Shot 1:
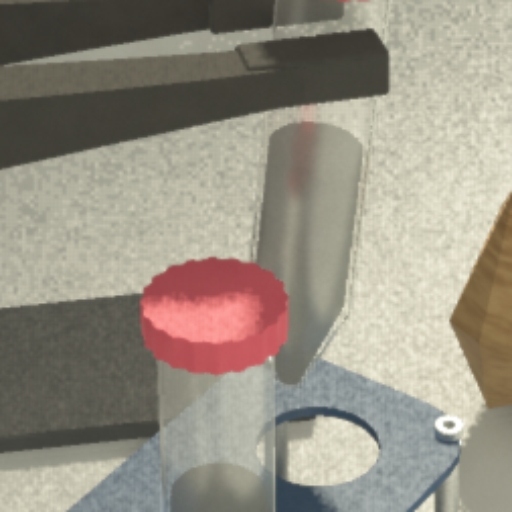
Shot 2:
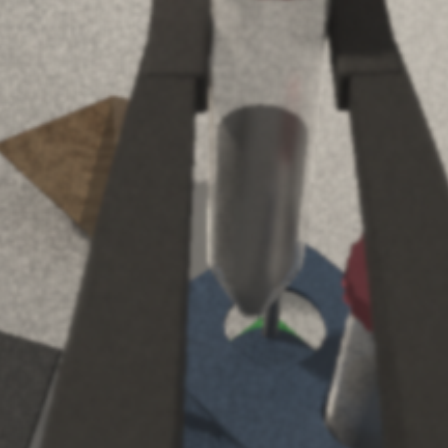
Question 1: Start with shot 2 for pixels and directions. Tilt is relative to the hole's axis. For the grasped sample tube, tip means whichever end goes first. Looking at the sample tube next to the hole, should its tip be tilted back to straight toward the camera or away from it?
Its tip should be tilted back away from the camera.
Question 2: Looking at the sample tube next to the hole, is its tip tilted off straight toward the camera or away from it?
Its tip is tilted off toward the camera.
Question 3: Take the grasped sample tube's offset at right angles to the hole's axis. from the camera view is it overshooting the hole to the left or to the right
to the left
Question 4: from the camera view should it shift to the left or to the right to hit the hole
to the right
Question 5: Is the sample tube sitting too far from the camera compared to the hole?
No
